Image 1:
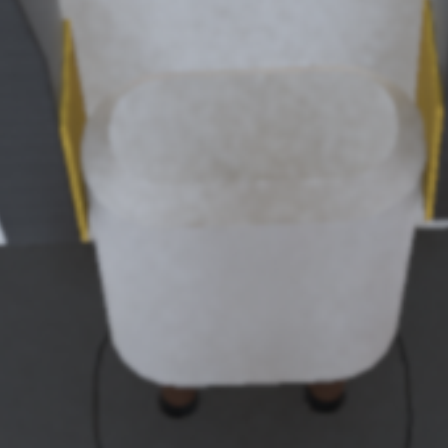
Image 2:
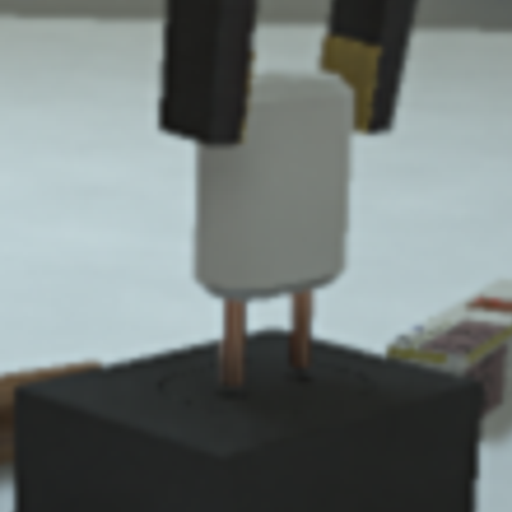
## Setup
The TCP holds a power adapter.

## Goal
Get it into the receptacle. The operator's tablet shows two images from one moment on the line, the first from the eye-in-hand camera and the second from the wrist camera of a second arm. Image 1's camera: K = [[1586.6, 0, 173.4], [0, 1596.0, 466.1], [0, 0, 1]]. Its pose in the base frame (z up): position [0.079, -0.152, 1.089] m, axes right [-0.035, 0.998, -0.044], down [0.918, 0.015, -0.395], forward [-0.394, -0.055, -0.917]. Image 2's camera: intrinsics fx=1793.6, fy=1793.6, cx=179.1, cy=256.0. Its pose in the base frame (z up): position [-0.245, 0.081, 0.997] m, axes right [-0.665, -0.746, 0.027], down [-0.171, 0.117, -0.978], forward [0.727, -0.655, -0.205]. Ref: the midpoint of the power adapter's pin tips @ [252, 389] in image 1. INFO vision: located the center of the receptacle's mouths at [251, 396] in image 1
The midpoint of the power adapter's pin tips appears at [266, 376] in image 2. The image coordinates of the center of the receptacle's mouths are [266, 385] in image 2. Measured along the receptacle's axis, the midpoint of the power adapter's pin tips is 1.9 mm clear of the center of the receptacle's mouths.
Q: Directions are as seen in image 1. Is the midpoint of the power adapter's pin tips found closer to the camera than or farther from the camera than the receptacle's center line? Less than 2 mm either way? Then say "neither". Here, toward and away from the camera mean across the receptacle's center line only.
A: neither
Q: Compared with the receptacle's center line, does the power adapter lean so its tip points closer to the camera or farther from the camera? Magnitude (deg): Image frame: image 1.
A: 0°
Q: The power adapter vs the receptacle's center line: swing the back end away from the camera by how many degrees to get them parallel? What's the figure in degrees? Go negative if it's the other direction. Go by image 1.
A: 0
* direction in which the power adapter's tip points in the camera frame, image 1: [0.05, 0.39, 0.92]
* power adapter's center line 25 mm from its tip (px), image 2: [271, 248]
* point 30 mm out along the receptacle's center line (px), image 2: [272, 231]
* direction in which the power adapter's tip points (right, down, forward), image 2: [-0.03, 0.98, 0.20]
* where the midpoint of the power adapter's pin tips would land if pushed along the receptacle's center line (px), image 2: [266, 385]
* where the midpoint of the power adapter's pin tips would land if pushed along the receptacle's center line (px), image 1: [252, 395]
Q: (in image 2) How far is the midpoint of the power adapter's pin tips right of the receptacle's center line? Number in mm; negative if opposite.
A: 0.0
